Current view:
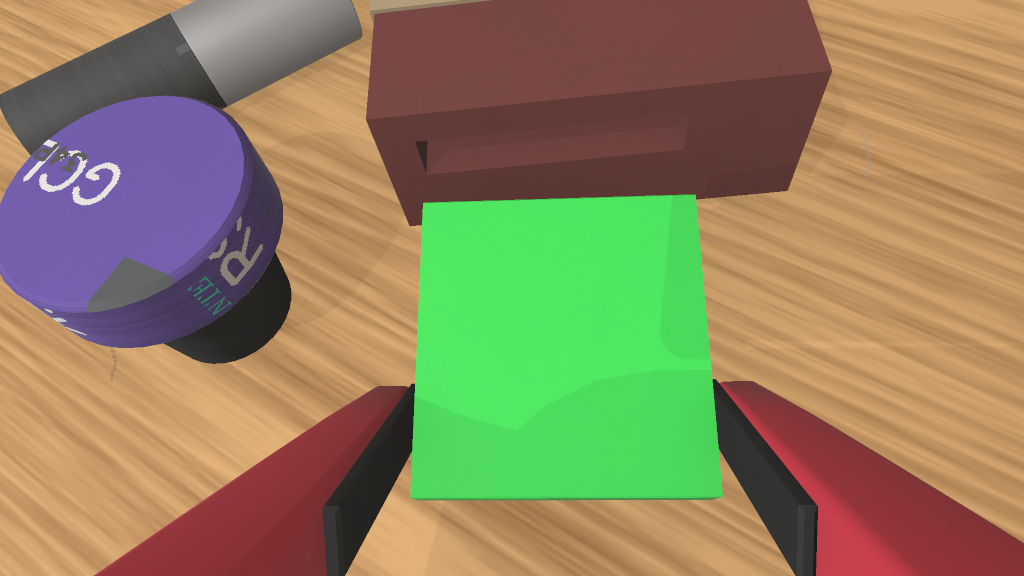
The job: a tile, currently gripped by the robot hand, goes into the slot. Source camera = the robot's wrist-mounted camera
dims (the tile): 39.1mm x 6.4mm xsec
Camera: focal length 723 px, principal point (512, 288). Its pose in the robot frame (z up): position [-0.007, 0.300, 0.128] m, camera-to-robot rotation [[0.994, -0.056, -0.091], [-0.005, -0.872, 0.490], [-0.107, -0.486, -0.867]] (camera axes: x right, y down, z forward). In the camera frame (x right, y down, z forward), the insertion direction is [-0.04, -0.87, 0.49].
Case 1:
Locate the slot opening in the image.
(551, 145)
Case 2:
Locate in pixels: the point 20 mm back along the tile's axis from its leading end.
(560, 338)
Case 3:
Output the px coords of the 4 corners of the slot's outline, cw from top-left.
(415, 141), (689, 113), (683, 149), (426, 174)
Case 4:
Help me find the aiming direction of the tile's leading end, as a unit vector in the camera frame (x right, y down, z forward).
[0.00, -0.95, 0.32]
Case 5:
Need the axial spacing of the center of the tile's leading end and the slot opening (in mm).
10
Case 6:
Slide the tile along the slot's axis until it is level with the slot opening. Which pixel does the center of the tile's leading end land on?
(553, 152)
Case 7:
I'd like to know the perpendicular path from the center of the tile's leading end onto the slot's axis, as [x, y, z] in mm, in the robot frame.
[-0.1, 0.0, 1.7]
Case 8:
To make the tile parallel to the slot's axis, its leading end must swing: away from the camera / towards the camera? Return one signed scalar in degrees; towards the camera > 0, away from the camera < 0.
-10
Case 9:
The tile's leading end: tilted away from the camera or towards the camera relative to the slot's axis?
Towards
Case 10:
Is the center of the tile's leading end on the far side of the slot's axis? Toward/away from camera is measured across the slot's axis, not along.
Yes
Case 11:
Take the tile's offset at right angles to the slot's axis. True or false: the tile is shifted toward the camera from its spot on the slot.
False
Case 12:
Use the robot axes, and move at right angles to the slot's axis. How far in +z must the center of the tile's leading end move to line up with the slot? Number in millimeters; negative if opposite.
2
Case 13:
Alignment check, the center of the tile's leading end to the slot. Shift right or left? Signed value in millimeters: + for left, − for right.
0
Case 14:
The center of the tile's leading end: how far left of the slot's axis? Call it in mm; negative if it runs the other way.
0
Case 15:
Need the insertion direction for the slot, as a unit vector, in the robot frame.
[-0.03, 1.00, 0.00]
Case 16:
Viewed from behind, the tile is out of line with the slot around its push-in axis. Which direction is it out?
Clockwise
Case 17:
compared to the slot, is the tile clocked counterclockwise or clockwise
clockwise
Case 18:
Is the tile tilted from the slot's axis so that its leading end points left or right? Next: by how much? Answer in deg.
3° right
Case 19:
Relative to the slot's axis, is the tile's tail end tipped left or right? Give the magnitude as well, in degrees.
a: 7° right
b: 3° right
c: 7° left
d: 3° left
d
